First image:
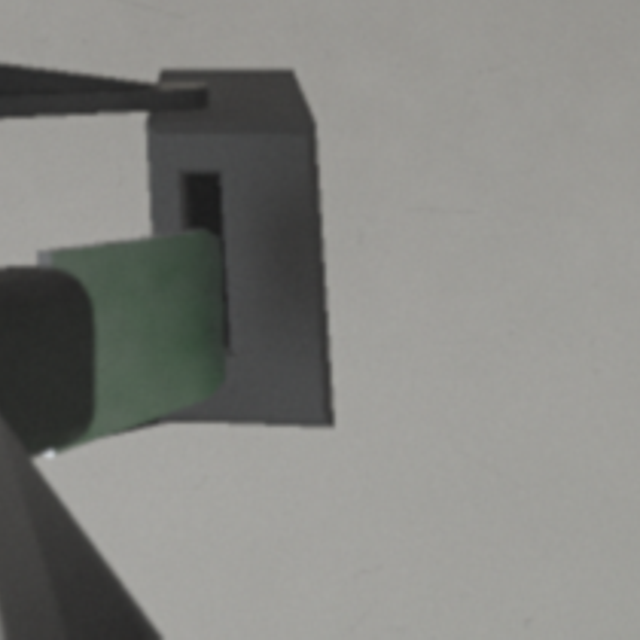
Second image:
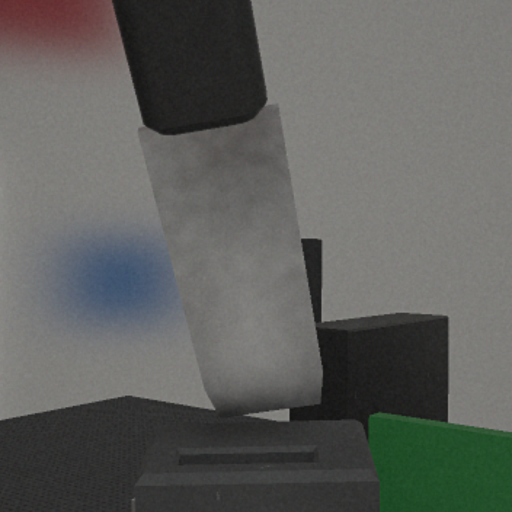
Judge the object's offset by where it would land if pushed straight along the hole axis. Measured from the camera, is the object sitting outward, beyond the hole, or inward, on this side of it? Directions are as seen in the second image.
Outward
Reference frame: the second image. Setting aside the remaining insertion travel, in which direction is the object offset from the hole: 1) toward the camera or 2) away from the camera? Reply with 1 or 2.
2
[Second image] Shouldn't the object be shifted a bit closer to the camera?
Yes
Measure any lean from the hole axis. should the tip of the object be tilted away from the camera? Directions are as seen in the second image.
no
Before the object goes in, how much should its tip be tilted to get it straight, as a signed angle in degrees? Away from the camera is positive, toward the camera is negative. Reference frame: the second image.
-19°
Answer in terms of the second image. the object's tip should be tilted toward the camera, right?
yes
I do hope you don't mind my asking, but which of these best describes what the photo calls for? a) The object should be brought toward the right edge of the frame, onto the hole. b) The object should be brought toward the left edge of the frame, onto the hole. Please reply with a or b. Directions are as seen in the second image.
b
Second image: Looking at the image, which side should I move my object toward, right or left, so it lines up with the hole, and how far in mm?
Left, 5.0 mm
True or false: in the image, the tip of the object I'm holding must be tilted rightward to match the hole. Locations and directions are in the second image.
False
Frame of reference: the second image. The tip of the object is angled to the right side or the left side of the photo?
It is angled to the right side.
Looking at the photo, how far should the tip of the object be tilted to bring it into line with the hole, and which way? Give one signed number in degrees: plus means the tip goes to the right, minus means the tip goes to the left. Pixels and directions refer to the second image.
-8°
